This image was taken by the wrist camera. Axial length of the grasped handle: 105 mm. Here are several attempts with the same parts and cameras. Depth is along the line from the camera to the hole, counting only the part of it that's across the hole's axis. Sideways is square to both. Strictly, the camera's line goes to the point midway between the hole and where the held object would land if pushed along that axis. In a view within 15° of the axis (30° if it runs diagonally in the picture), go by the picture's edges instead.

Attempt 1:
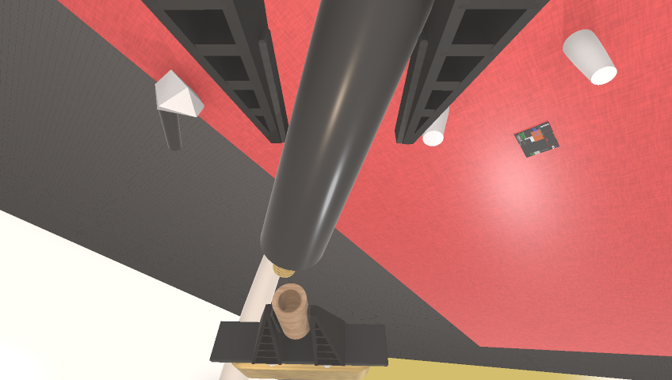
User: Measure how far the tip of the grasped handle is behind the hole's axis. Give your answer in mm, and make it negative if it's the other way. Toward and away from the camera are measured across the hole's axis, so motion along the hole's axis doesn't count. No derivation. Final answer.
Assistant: 2.3
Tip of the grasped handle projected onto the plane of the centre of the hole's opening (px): [292, 293]
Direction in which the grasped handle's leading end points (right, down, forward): [-0.30, 0.69, 0.65]
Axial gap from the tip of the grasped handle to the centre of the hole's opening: 26.4 mm

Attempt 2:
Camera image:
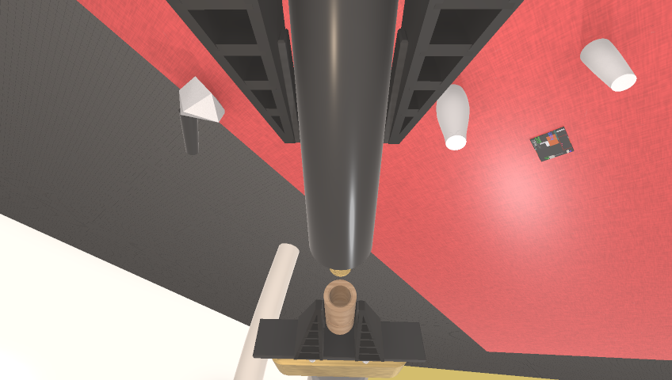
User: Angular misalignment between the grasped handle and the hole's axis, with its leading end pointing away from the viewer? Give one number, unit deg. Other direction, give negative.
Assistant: 0
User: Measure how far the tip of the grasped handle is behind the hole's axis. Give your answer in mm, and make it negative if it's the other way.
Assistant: 0.0
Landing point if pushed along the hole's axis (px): [340, 294]
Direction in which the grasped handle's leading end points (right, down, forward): [0.01, 0.70, 0.71]
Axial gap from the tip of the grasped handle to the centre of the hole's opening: 28.2 mm

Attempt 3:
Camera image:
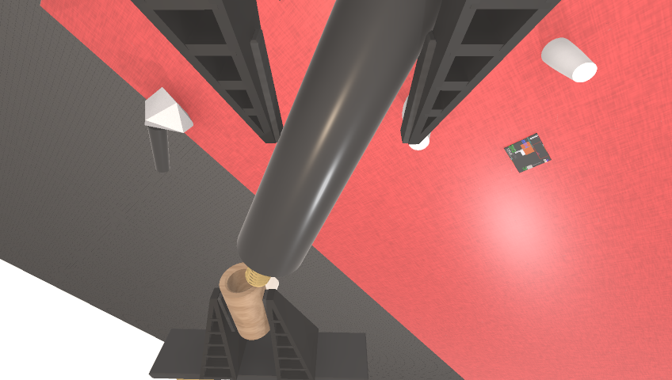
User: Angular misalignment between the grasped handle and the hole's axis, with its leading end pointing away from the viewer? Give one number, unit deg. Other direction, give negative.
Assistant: 12
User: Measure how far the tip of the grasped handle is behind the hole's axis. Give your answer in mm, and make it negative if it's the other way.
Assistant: -3.4
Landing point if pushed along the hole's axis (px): [258, 279]
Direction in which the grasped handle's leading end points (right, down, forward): [-0.42, 0.72, 0.55]
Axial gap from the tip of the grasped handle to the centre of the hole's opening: 2.1 mm

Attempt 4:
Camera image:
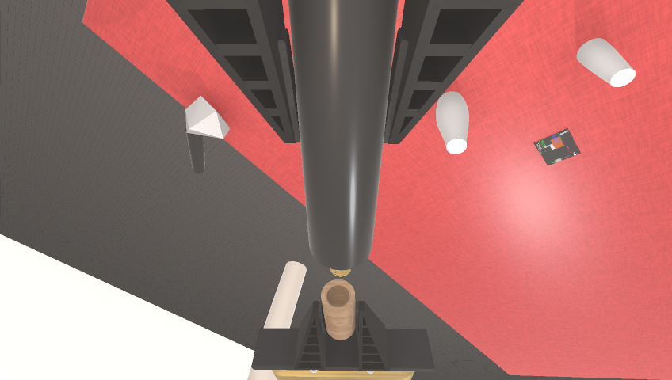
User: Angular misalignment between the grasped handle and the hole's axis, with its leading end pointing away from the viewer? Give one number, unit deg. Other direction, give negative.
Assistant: 4
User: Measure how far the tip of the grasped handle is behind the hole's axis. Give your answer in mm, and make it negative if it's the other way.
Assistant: 0.4
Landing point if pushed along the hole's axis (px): [342, 293]
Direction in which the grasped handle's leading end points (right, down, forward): [0.01, 0.70, 0.71]
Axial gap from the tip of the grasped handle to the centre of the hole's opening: 22.9 mm

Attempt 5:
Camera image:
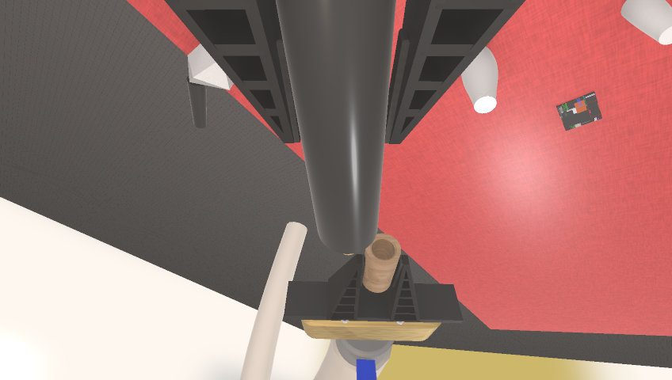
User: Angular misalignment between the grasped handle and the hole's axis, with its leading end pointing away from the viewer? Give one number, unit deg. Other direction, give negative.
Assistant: 7
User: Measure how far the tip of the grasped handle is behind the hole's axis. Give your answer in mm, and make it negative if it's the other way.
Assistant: -4.9
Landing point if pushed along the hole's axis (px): [348, 251]
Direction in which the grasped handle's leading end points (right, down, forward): [0.06, 0.58, 0.81]
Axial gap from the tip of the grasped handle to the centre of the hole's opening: 5.4 mm

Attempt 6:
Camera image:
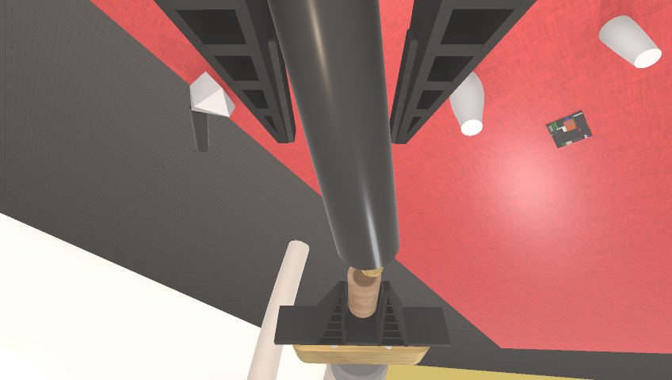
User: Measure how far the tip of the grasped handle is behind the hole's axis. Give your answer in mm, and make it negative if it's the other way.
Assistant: -6.0
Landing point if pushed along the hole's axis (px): [369, 287]
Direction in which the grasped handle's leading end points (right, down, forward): [0.18, 0.70, 0.69]
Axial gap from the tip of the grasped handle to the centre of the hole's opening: 19.4 mm
